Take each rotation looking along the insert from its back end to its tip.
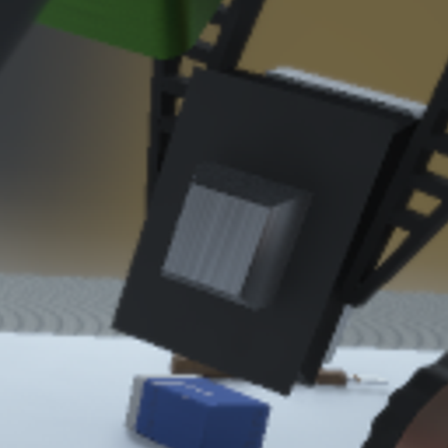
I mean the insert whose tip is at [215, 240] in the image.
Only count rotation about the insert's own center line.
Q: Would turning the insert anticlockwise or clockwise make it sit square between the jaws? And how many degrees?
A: Anticlockwise, 4°
